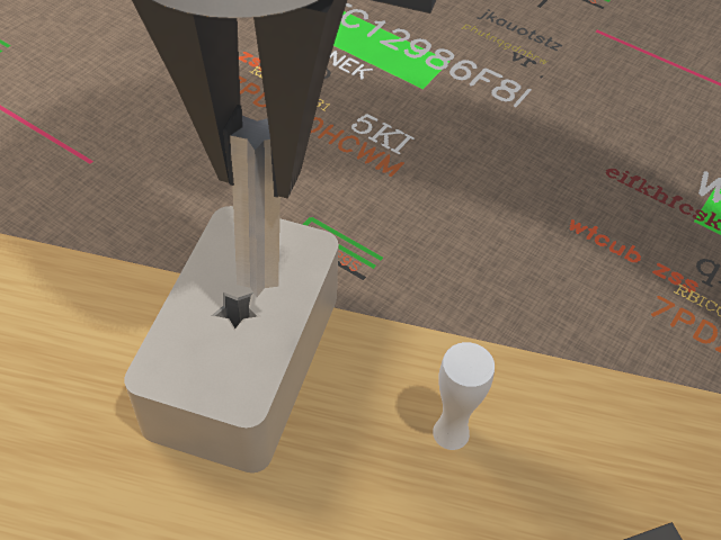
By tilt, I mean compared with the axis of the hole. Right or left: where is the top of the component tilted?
right

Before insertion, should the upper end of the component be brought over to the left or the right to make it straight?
left

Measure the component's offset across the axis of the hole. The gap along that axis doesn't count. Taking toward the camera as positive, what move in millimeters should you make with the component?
-8.2 mm

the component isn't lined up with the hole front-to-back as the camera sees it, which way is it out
forward, toward the camera

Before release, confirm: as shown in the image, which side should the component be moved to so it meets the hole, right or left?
Left

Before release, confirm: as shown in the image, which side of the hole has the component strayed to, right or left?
Right
